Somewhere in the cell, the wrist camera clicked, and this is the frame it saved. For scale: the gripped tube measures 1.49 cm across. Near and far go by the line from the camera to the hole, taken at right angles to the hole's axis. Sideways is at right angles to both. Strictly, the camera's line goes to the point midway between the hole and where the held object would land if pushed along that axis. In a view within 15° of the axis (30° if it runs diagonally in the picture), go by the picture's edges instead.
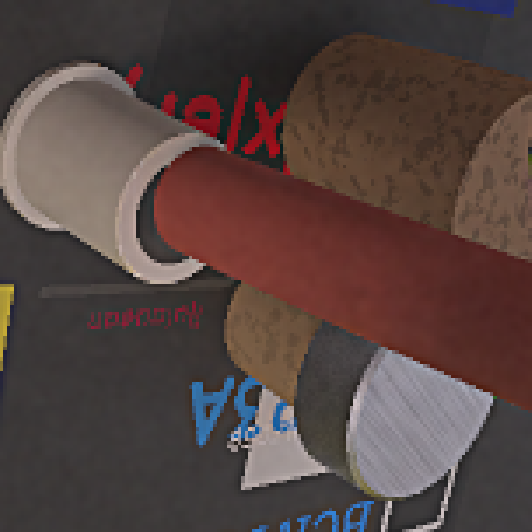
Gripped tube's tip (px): [199, 199]
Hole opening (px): [181, 210]
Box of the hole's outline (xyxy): [135, 155, 224, 264]
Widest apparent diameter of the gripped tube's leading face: 110 px
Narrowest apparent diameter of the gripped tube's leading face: 84 px
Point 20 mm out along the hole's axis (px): [275, 264]
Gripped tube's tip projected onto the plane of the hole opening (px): [187, 193]
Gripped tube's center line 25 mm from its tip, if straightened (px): [322, 267]

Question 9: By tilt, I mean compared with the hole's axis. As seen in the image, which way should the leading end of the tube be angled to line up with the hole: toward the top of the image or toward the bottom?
top

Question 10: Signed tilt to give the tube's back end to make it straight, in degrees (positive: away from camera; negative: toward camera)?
+6°

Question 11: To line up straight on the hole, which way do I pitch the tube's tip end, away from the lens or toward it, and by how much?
Toward the lens, 6°
